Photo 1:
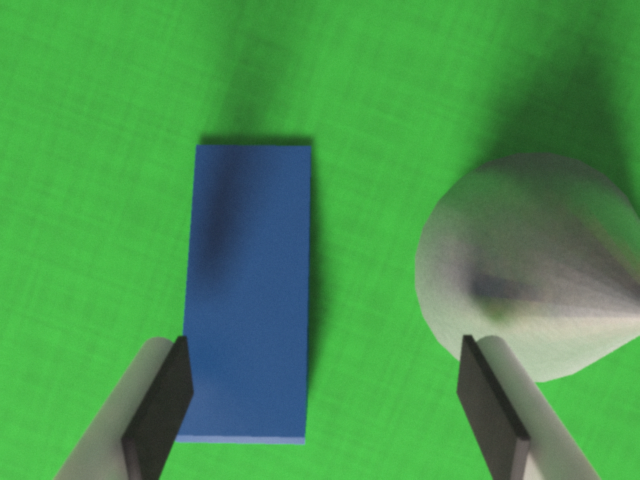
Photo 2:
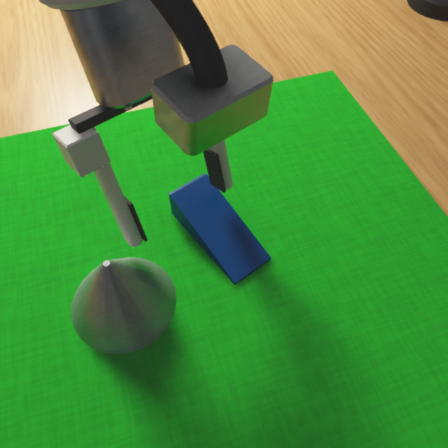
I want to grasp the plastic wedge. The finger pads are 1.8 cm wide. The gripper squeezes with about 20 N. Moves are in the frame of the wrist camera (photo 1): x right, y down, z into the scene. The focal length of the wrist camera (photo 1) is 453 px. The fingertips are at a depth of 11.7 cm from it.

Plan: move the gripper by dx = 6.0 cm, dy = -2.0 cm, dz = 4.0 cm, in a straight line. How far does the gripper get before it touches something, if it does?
About 1.2 cm

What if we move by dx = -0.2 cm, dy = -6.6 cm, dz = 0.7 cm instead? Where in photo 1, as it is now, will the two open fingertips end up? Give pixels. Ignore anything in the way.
(189, 117) and (441, 115)

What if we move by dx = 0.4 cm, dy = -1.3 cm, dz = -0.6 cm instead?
(199, 320) and (482, 318)

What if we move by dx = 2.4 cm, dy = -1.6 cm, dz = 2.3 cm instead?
(290, 293) and (514, 292)
